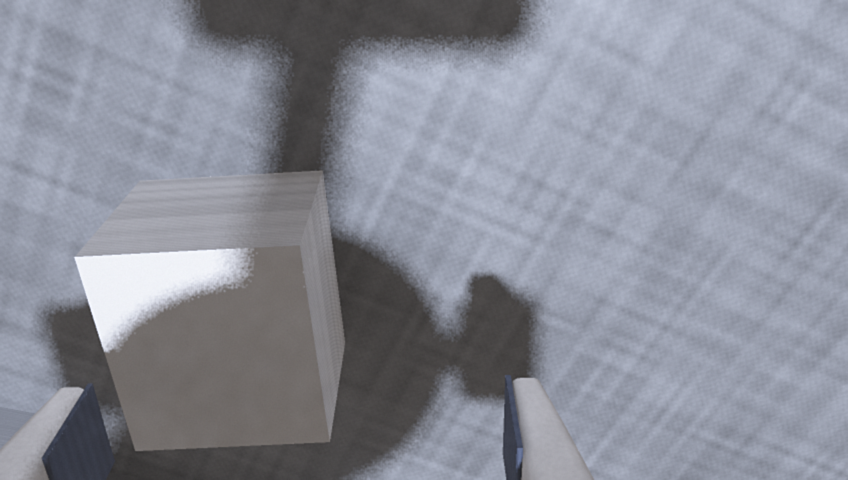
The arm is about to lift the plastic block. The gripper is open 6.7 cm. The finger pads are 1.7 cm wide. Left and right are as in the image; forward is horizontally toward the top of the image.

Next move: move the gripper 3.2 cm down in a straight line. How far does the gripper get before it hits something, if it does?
About 1.3 cm
